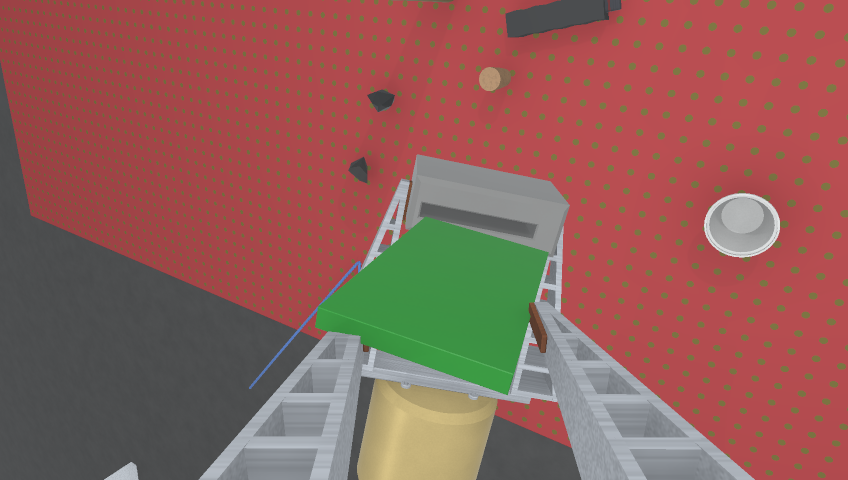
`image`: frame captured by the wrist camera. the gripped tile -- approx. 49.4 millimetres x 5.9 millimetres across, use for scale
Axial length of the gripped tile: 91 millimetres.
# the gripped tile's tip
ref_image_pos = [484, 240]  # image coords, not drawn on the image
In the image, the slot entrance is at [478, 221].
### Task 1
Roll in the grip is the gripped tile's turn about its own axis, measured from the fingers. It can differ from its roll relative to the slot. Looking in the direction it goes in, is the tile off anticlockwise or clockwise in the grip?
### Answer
clockwise
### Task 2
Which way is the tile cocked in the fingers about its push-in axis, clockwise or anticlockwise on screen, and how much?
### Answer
clockwise, 11°
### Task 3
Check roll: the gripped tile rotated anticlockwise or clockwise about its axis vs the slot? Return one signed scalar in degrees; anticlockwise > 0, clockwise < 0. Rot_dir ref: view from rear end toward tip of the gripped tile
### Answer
1
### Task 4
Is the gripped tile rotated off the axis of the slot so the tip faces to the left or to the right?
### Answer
Right
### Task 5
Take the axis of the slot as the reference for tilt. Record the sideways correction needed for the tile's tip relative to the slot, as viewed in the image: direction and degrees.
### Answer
Left, 15°
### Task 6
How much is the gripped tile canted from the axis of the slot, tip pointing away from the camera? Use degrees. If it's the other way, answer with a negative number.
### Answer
10
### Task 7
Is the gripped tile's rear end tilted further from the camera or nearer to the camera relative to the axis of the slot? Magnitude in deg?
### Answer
10° nearer
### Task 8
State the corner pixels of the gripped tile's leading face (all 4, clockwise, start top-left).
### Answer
[425, 216], [549, 252], [544, 266], [422, 230]
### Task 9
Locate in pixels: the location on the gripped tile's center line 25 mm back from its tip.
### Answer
[469, 261]
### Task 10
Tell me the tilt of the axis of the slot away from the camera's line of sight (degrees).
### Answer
21
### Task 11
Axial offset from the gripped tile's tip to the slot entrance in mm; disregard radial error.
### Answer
21.2 mm
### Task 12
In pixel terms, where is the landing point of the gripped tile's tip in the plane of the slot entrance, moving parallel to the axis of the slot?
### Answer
[478, 221]
